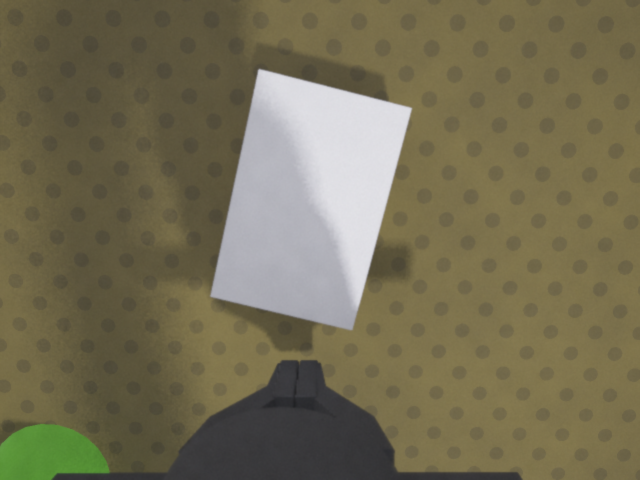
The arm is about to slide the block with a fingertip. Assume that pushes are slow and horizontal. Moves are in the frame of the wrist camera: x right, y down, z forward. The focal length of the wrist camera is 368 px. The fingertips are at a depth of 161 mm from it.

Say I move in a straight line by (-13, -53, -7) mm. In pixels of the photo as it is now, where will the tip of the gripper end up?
(267, 266)

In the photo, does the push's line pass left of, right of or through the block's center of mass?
Left of it

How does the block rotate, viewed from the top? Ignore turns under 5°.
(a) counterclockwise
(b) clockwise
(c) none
b
